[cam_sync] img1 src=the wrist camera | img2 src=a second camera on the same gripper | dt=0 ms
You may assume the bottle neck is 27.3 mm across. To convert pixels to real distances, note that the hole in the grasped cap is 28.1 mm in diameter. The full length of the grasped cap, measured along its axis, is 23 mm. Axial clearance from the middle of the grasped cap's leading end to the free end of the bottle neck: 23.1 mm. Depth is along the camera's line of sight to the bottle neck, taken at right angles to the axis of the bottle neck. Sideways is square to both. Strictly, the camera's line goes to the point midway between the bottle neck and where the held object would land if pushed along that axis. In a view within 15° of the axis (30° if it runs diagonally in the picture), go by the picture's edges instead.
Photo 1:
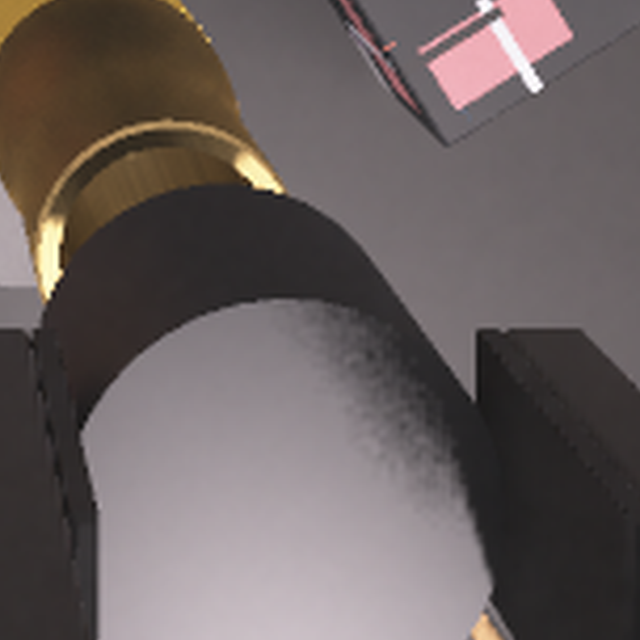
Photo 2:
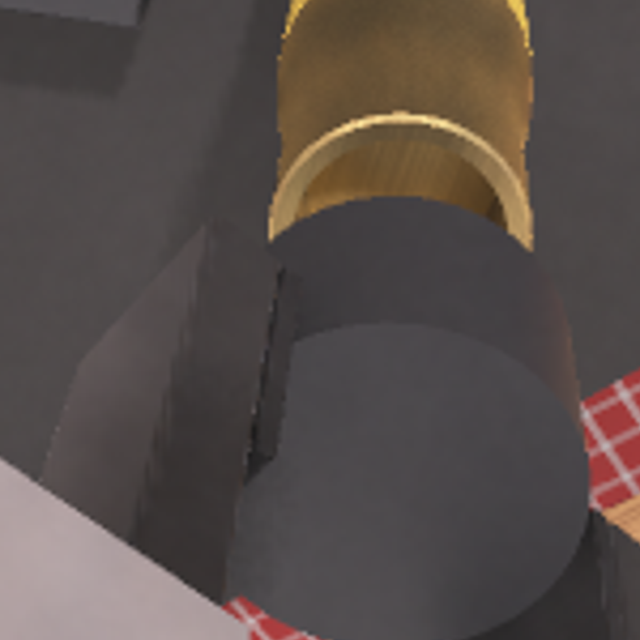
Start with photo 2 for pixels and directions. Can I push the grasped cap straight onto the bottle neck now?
Yes. It's lined up and straight, so guide it straight on.

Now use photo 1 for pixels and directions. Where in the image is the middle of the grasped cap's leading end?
[218, 365]

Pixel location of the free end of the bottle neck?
[169, 256]

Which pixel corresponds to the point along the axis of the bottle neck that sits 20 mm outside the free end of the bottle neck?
[210, 351]

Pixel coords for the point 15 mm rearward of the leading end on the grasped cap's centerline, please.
[259, 461]

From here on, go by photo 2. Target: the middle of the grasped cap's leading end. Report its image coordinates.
[393, 356]

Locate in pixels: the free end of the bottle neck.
[399, 241]

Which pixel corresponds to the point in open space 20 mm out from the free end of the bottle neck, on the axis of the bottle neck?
[396, 337]

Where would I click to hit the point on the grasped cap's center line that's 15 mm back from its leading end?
[390, 446]

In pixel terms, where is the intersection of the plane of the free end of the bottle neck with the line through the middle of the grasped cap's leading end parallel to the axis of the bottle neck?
[397, 243]

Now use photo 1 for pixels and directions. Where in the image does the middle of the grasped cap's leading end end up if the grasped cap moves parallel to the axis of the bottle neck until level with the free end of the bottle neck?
[170, 253]

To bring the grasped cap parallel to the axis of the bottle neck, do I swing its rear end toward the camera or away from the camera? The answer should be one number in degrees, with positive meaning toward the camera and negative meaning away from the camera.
0

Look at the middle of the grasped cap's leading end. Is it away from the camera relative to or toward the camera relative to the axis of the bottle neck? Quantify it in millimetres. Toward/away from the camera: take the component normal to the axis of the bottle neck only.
0.2 mm toward

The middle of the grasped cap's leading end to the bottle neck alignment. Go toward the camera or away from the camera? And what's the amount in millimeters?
0.2 mm away
